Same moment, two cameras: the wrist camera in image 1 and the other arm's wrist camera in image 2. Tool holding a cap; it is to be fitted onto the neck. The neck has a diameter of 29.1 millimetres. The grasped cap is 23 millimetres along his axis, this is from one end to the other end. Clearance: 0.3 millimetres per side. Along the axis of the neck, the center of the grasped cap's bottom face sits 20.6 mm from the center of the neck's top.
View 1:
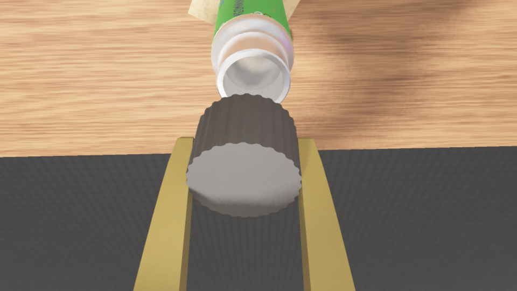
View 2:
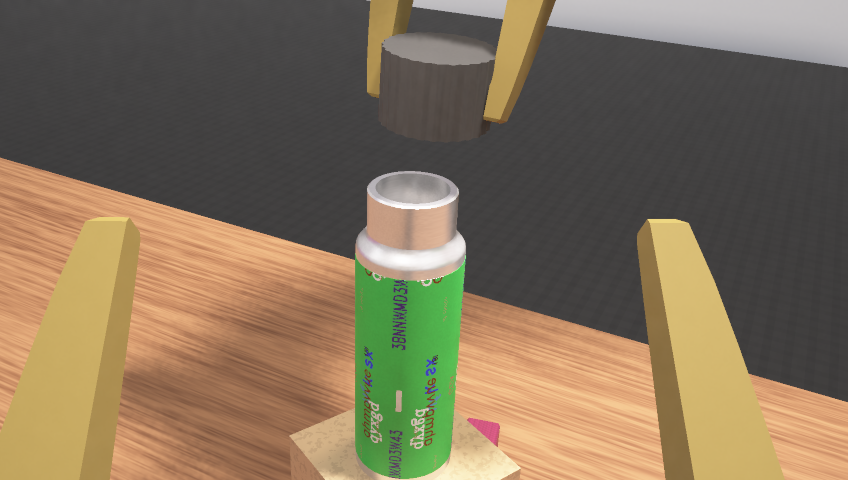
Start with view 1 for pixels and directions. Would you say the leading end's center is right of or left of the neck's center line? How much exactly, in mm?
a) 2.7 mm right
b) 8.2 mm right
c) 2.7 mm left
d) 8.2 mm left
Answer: c
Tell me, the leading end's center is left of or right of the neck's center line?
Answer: left
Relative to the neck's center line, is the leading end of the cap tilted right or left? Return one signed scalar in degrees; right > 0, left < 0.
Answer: 2
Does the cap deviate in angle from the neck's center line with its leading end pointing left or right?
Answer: right
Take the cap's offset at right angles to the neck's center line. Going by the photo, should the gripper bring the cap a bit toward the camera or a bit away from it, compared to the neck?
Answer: A bit toward the camera, 7.5 mm.
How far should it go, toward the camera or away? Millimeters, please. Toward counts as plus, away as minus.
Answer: +7.5 mm
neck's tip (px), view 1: [253, 84]
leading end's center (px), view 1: [247, 134]
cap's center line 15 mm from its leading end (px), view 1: [245, 165]
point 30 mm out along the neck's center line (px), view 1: [255, 136]
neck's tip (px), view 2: [413, 188]
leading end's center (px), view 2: [434, 120]
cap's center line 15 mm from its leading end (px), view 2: [438, 73]
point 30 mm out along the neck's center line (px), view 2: [416, 95]
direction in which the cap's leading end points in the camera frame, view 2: [-0.07, 0.87, 0.49]
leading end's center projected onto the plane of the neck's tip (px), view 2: [431, 181]
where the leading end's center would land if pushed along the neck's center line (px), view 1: [247, 100]
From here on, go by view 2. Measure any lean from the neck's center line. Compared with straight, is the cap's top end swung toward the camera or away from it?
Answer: The top end is swung toward the camera.
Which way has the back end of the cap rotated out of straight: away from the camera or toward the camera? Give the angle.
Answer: Toward the camera, 2°
